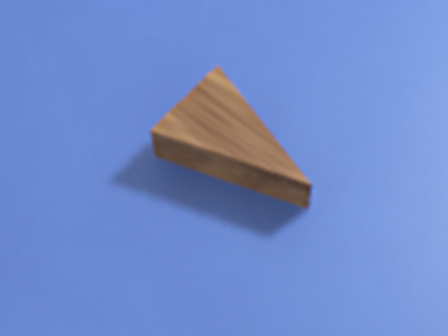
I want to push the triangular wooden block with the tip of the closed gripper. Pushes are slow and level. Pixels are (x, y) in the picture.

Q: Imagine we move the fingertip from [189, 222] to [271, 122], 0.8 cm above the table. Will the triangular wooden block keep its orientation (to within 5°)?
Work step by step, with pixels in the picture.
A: In the picture, it goes mostly up.
The center of mass is at [226, 138].
The push's line passes right of the center of mass.
Pushing up, right of the center of mass, turns it counterclockwise.
Answer: No
